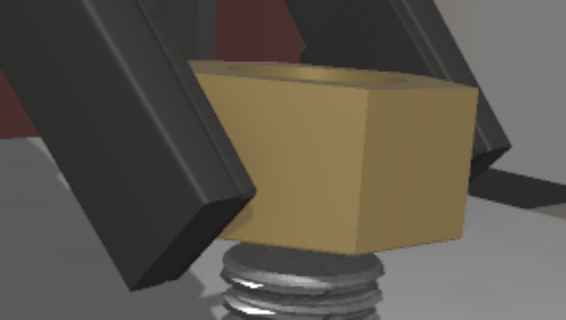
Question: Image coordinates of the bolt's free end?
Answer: [303, 255]
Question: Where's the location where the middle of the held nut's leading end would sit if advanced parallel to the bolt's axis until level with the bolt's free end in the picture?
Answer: [305, 255]
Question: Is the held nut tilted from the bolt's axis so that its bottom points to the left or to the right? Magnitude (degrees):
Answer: left, 1 deg
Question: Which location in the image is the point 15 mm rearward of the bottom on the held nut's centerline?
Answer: [315, 91]
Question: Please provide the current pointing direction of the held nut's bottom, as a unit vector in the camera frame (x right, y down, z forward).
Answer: [-0.07, 0.95, 0.31]
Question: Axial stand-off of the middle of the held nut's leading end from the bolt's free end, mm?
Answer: 4.1 mm
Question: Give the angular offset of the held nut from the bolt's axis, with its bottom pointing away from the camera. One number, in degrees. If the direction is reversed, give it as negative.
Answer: -2
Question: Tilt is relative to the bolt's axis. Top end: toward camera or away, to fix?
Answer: toward
